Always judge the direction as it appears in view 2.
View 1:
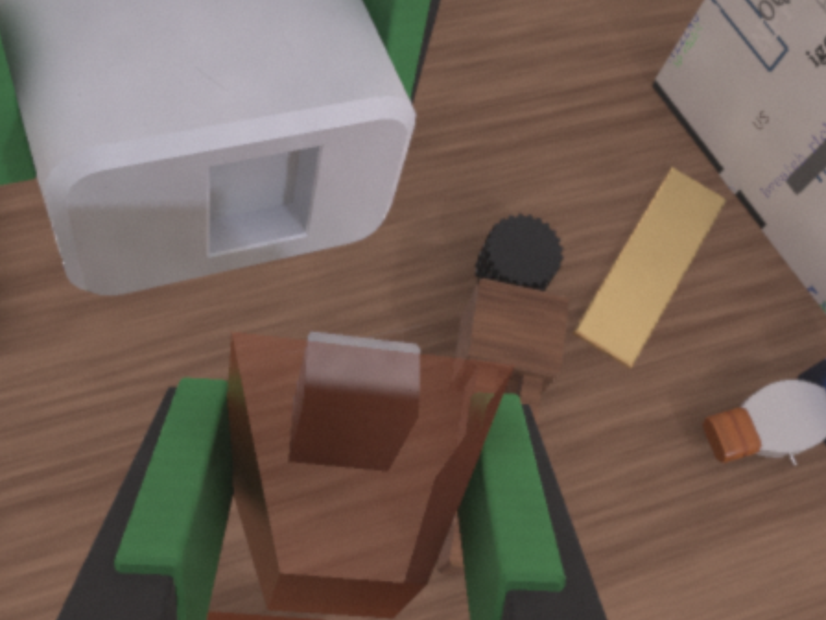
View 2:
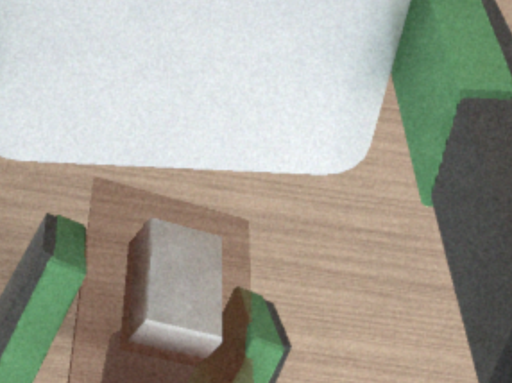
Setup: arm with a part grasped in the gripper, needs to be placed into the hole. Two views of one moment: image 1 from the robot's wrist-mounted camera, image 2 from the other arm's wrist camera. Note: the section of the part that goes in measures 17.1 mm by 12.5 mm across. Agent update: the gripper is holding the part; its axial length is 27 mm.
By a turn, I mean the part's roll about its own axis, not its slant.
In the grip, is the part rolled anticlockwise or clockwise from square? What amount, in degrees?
8° anticlockwise

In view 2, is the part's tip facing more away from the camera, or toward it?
Toward

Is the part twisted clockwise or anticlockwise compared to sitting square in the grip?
Anticlockwise
